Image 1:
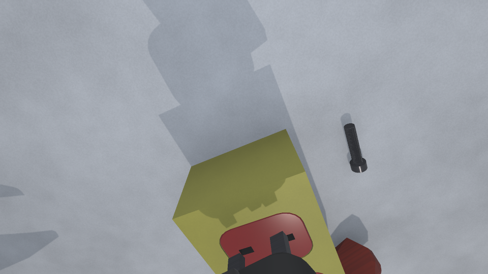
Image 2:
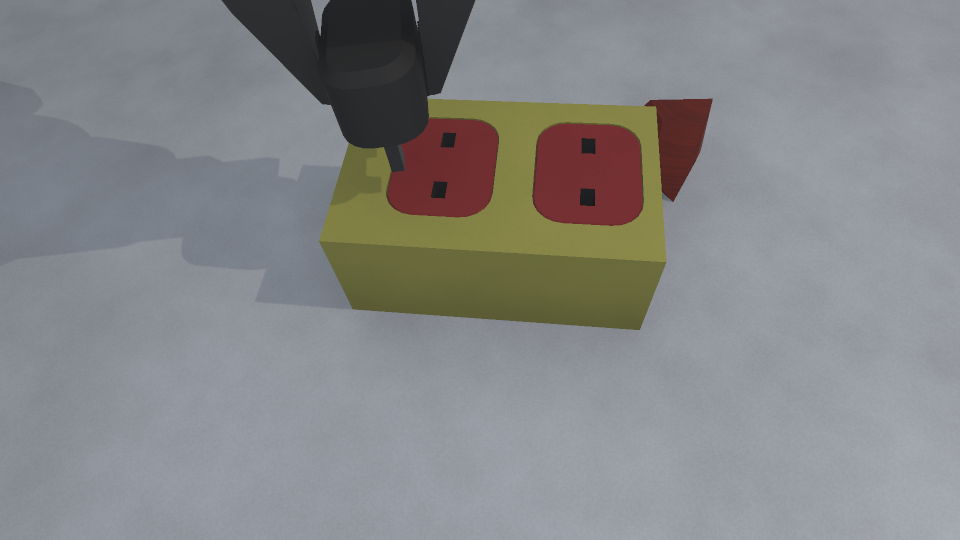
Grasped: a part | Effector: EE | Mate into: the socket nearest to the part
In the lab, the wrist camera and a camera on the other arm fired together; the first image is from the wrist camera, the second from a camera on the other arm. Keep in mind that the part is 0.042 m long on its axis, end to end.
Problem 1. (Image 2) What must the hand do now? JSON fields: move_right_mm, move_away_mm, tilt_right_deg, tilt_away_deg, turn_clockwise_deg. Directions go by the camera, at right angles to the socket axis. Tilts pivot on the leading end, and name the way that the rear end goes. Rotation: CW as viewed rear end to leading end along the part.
{"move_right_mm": 13.3, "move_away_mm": -3.9, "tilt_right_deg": 2, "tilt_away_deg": -1, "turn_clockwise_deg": 12}
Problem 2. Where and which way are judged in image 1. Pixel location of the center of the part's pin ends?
(257,246)
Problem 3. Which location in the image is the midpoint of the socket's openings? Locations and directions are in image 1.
(266,244)
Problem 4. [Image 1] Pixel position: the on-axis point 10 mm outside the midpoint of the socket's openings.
(268,263)
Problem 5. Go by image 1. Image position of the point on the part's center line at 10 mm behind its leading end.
(258,268)
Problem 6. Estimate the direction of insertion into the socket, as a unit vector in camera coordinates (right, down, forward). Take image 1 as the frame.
[-0.01, -0.43, 0.90]
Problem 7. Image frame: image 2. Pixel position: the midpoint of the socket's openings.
(444,164)
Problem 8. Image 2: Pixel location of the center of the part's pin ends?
(397,139)
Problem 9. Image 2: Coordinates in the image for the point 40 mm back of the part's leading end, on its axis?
(365,30)
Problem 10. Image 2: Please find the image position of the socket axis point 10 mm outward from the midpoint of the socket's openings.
(440,142)
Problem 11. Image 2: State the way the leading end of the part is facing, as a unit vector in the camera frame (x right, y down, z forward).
[0.09, 0.53, 0.84]
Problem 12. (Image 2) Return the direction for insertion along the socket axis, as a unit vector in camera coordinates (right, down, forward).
[0.05, 0.53, 0.85]
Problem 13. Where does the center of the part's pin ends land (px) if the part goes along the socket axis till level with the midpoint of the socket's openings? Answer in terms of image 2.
(403,162)
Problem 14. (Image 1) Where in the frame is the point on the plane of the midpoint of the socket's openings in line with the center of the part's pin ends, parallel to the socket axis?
(255,226)
